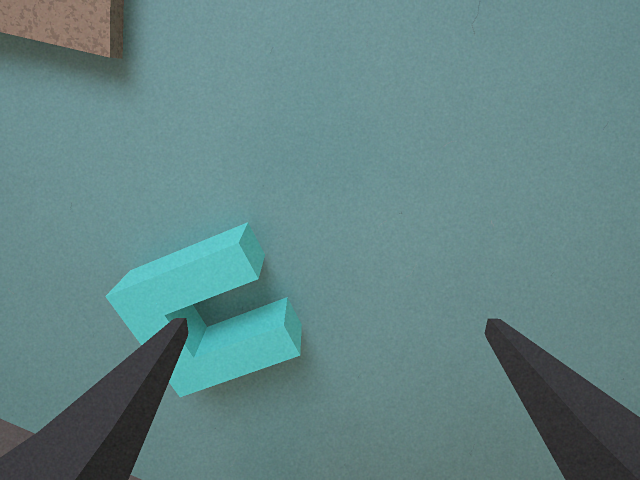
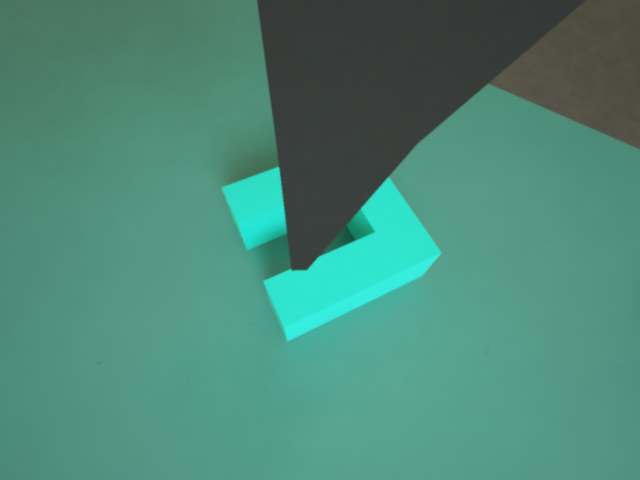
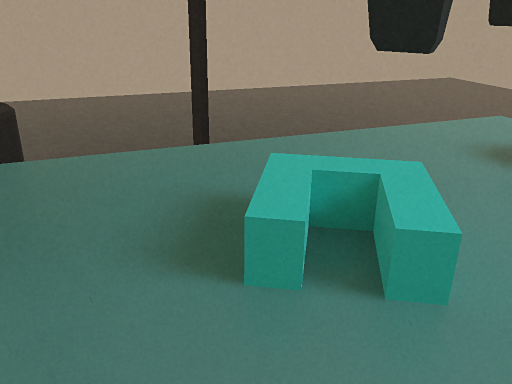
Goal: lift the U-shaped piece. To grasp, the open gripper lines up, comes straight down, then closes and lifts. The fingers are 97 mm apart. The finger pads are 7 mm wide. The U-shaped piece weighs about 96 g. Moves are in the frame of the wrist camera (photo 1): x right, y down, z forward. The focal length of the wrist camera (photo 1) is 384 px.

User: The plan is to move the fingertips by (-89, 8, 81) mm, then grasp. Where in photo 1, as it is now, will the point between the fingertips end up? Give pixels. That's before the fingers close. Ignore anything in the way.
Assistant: (163, 306)

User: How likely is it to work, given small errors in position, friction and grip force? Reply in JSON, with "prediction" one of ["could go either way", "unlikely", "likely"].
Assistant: {"prediction": "likely"}

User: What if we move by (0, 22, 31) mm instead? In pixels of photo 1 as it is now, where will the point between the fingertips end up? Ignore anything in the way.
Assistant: (334, 362)

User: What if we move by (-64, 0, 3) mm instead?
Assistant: (144, 323)
